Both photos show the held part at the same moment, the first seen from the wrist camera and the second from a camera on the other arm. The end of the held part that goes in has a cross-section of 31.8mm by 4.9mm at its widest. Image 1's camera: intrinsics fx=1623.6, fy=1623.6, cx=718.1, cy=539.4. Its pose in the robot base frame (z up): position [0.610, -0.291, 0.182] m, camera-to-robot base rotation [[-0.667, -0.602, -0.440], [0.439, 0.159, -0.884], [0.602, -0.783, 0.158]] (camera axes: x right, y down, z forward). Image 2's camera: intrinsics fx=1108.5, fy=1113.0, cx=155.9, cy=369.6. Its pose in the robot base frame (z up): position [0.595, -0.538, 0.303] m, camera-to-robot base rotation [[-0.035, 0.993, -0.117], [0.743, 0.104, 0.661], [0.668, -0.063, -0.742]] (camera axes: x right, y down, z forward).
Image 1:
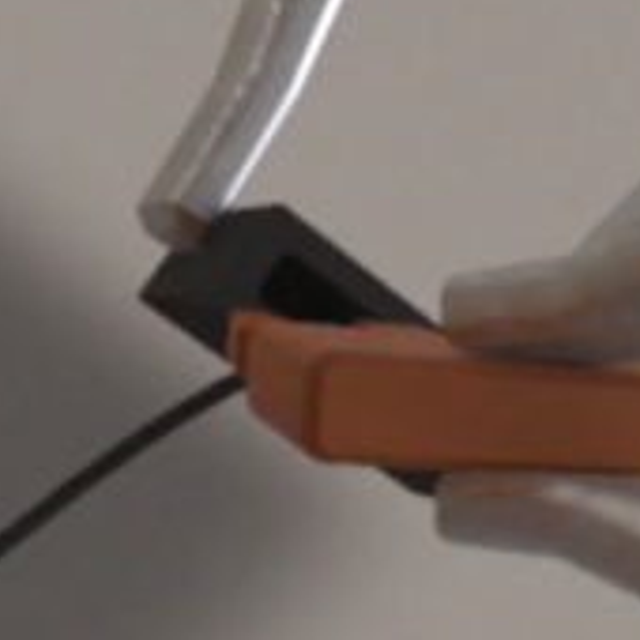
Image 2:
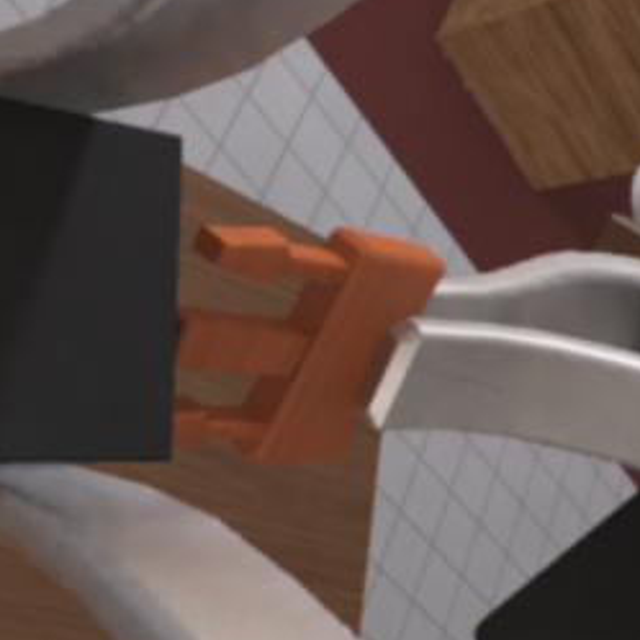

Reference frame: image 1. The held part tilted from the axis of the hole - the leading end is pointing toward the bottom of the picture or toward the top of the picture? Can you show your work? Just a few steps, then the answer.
Leading end at (381, 348)
30 mm back along its center line: (485, 393)
If it were straight, that would be at (511, 363)
The difference has a component of 33.3 px toward the bottom of the picture
At about 12.49 px/mm, that's 33.3 / 12.49 = 2.7 mm
Its rear end leans asin(2.7 / 30) = 5° that way, so its leading end points toward the top of the picture
Answer: Up
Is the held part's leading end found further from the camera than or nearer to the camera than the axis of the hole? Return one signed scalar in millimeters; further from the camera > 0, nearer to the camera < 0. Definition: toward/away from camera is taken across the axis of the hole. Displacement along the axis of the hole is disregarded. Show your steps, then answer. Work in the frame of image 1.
Image 1: leading end at (381, 348), hole at (404, 372)
Image 2: leading end at (165, 335), hole at (147, 299)
Let g be the gap along the axis, d the offset away from image 1's camera, and s the offset downward in image 1
s ≈ -2.1 mm
In image 1 it looks -2.4 mm out along the axis: 0.36 g + 0.93 d + 0.02 s = -2.4
In image 2 it looks 2.7 mm out along the axis: 0.8 g + 0.23 d - 0.55 s = 2.7
Solving: g = 3.0 mm, d = -3.7 mm
Answer: -3.7
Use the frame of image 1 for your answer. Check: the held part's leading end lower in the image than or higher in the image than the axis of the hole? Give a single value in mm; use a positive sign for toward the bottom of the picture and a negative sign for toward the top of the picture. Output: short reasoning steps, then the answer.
Leading end at (381, 348), hole at (404, 372)
Gap along the axis ≈ 3.1 mm
Pushed straight in, it lands at (370, 347)
Its miss has a component of 21.1 px toward the top of the picture
Scale that way ≈ 10.21 px/mm
Offset = 21.1 / 10.21 = 2.1 mm
Answer: -2.1
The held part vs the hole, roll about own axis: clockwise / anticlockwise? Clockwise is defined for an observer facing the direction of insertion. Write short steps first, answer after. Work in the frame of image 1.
Across its leading end, its midline runs from (379, 373) to (383, 323)
Matched to the hole, that would run from (366, 368) to (396, 328)
So it's rolled about 32° anticlockwise
Answer: Anticlockwise
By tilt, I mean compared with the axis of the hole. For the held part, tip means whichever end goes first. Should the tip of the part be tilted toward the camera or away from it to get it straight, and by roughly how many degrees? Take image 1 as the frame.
Toward the camera, 3°
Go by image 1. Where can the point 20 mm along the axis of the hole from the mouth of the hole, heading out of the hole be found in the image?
(485, 384)
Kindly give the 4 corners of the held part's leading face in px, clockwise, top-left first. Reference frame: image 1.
(230, 309), (524, 335), (519, 383), (227, 362)
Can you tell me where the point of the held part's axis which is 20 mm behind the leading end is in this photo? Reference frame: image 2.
(269, 345)
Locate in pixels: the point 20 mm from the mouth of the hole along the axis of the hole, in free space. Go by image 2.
(265, 311)
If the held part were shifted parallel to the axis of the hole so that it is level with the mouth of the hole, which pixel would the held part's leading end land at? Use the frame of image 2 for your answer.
(146, 334)
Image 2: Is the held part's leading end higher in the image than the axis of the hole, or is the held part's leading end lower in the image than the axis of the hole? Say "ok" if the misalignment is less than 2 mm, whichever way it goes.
Lower
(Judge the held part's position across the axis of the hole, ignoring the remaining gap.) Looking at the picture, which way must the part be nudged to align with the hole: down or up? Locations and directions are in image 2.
Up
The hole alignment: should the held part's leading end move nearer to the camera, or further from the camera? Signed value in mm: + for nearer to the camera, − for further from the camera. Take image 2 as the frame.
-0.4
